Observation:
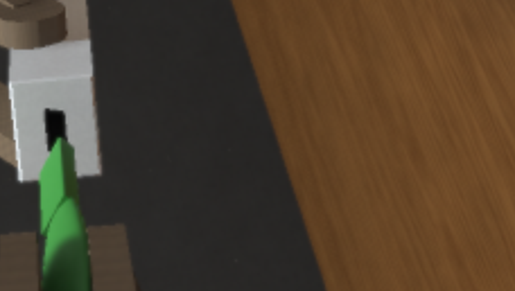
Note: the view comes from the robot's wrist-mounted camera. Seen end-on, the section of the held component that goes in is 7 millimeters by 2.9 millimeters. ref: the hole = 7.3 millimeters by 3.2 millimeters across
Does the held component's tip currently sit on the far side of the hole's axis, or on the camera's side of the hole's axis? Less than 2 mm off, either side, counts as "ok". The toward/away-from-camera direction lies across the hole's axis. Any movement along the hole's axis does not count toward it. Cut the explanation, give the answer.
ok
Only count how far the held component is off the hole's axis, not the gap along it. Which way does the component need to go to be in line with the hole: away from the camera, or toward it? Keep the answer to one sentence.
It needs to go toward the camera.
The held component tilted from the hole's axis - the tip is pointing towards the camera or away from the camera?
Towards
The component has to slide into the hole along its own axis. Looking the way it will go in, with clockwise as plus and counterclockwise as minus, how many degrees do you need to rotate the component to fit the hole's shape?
-31°
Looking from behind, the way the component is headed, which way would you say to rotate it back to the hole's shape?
Counterclockwise.
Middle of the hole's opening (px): [55, 129]
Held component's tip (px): [57, 158]
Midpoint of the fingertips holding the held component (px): [64, 252]
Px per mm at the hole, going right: 6.6
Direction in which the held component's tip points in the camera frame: [-0.05, -0.40, 0.91]
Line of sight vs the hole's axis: 23°
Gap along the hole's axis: 7 mm
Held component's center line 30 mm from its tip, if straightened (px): [60, 254]
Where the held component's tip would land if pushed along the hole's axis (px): [57, 138]
